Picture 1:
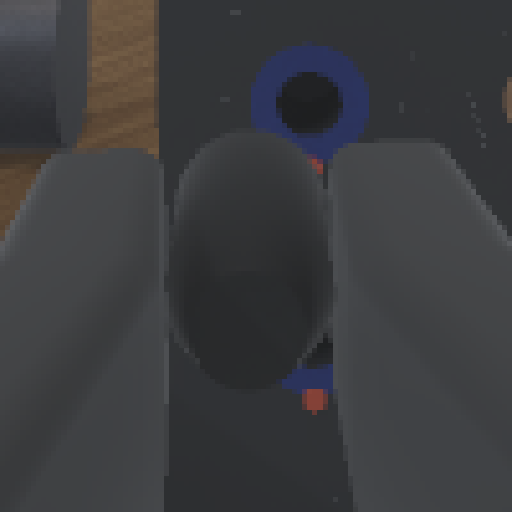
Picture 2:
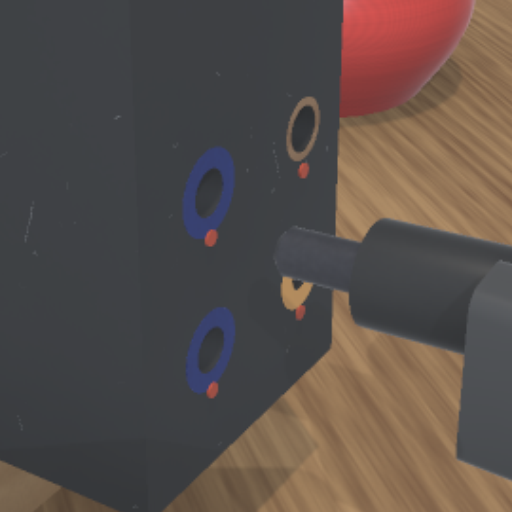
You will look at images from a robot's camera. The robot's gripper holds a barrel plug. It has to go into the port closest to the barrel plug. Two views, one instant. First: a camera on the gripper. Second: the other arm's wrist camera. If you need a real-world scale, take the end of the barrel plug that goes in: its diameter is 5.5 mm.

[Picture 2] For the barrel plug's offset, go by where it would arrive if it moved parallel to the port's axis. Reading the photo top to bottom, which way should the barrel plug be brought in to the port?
Toward the top
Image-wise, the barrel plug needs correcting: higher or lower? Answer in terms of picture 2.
Higher
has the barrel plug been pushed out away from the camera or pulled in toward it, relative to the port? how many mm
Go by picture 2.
pulled in toward the camera, 3.8 mm
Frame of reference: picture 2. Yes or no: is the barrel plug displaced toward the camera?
Yes
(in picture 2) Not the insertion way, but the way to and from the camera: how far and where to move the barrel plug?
3.8 mm farther from the camera
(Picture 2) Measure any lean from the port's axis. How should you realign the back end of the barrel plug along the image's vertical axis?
Tilt it down
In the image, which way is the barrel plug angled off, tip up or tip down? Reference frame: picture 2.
Tip down
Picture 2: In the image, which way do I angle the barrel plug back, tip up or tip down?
Tip up
